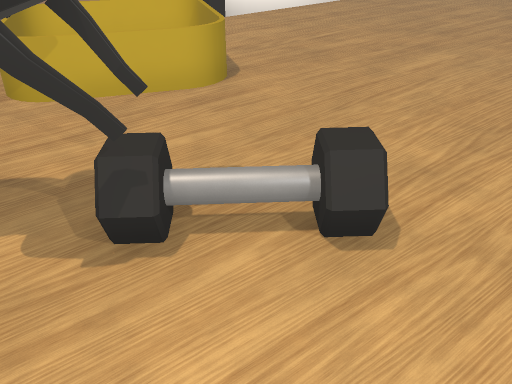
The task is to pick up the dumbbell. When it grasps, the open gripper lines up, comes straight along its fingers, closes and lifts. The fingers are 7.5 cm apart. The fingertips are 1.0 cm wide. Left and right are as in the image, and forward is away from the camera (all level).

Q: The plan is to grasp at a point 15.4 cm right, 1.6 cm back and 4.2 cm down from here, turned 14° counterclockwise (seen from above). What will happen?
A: A finger hits the dumbbell on the way in.
